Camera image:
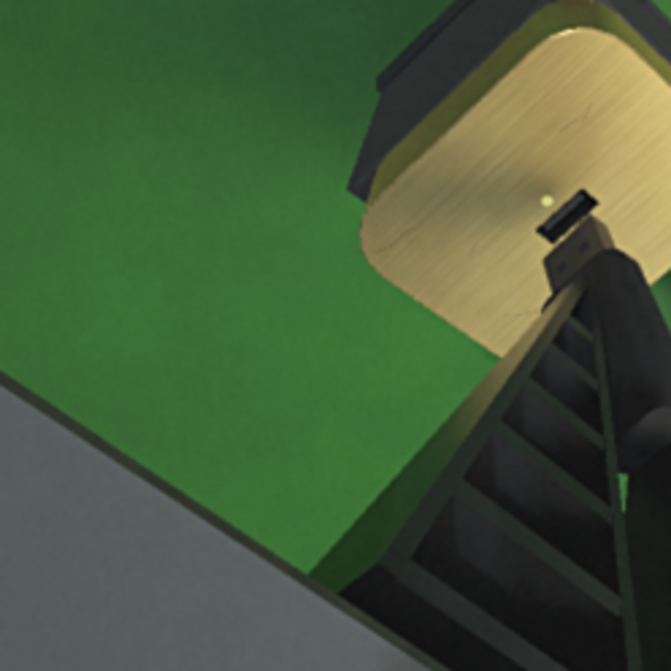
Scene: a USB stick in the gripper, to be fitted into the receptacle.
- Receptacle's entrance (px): (567, 216)
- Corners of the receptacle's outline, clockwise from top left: (534, 230), (582, 187), (600, 203), (553, 245)
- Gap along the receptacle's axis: 8.7 mm
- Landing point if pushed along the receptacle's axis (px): (570, 214)
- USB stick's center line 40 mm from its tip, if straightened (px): (598, 430)
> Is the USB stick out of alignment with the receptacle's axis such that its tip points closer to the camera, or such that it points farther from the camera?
Closer
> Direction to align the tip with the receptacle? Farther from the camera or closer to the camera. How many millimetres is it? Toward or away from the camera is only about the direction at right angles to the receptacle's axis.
Farther, 0.5 mm
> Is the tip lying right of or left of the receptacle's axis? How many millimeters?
Right, 0.6 mm
